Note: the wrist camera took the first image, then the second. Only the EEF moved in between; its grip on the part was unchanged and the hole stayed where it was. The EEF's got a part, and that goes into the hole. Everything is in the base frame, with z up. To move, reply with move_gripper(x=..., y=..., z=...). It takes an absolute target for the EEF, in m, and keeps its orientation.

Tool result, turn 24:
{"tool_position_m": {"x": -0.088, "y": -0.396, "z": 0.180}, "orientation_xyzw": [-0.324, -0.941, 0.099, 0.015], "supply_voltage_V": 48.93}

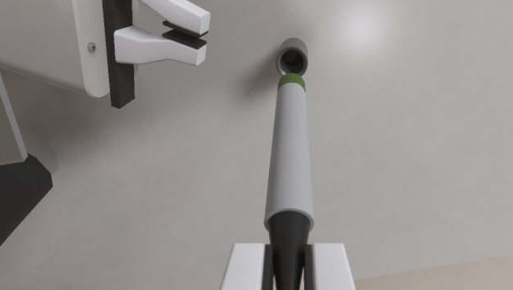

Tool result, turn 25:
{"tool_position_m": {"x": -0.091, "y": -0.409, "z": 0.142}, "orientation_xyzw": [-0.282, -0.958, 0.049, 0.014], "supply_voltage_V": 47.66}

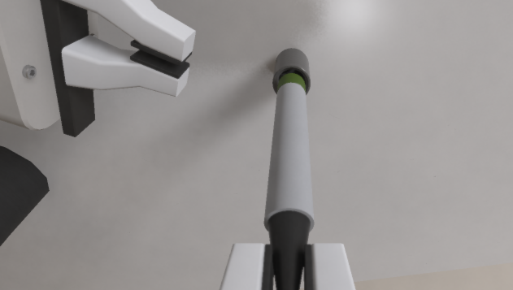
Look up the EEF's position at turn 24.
{"x": -0.088, "y": -0.396, "z": 0.180}
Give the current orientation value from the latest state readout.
[-0.282, -0.958, 0.049, 0.014]
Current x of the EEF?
-0.091
